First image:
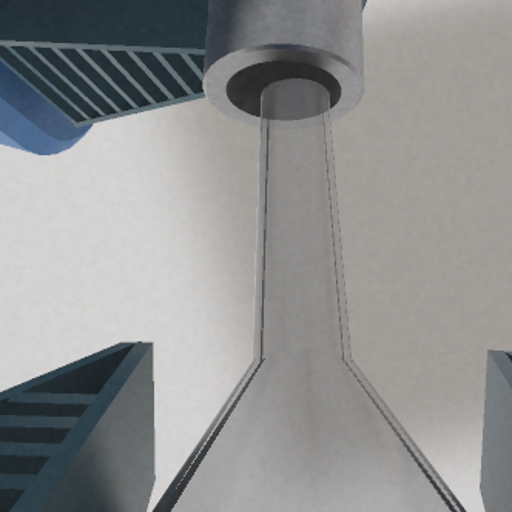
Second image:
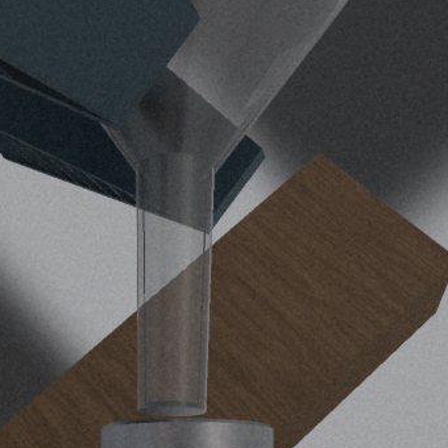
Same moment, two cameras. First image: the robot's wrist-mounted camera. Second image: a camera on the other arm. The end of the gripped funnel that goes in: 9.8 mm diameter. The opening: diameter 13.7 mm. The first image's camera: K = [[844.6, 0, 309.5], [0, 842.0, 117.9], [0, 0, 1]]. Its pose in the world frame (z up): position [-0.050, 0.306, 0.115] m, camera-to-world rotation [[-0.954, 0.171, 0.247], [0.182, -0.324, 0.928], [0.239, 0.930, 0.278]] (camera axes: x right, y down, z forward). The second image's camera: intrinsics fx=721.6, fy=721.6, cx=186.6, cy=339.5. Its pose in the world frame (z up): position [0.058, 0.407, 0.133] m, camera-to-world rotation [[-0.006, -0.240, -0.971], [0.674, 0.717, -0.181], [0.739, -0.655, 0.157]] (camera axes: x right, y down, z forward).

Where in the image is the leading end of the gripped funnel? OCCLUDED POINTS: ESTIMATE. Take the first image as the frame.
[295, 96]

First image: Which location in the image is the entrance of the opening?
[283, 92]

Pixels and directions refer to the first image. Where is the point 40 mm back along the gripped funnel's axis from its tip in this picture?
[305, 468]

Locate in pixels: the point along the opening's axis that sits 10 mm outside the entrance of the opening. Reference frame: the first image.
[282, 167]

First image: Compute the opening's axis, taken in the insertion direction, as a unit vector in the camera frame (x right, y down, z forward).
[0.00, -0.87, 0.49]

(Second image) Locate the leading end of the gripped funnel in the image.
[172, 411]

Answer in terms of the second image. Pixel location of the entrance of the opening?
[187, 427]

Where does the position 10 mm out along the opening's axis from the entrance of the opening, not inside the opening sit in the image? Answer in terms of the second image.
[187, 339]

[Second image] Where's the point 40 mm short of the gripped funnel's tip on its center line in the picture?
[176, 103]

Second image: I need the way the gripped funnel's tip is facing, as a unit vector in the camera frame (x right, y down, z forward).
[-0.01, 0.97, -0.24]

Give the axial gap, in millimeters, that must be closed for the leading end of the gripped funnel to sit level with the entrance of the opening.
2.0 mm

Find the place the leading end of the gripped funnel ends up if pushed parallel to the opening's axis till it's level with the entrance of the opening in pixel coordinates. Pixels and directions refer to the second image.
[171, 428]

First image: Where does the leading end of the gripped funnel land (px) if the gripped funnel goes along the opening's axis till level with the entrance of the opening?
[295, 82]

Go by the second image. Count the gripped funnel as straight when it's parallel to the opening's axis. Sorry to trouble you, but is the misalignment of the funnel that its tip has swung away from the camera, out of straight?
No

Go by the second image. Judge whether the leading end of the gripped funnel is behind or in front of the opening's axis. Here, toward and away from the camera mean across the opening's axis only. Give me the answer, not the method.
Behind

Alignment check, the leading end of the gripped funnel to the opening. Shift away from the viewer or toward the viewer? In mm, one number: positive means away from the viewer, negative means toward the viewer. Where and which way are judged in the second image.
-2.0

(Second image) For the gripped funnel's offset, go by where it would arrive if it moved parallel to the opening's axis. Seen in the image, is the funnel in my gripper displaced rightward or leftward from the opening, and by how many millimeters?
Leftward, 1.7 mm

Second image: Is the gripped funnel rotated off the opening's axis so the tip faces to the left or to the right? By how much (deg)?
Left, 1°

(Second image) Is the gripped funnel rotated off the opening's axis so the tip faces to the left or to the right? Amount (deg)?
Left, 1°

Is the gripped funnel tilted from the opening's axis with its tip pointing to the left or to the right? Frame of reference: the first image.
Left
